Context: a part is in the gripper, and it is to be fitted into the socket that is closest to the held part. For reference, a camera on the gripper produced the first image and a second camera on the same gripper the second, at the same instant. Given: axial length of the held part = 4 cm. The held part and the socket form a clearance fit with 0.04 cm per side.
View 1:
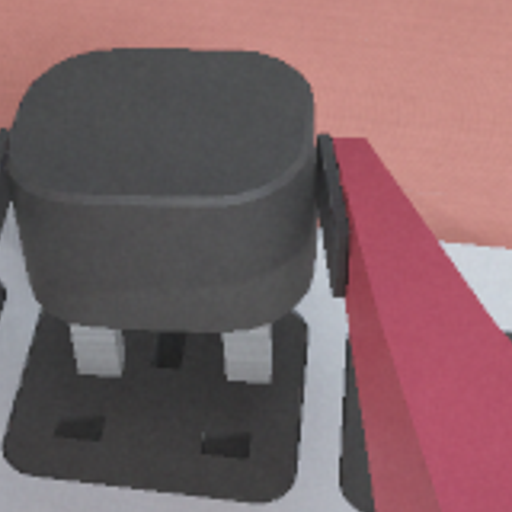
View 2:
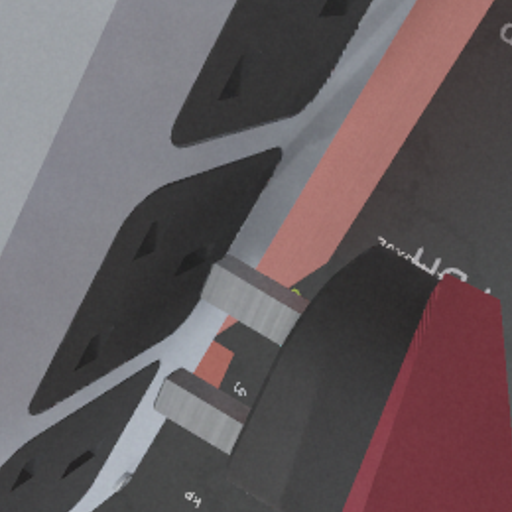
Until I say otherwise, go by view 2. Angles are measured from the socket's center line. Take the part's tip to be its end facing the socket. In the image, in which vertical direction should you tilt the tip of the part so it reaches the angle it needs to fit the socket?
Up
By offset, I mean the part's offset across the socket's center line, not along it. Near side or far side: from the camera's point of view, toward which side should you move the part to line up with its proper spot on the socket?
Near side
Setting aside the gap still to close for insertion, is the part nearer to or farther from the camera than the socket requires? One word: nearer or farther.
farther
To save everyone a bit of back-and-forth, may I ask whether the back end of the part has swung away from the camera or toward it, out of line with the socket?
Toward
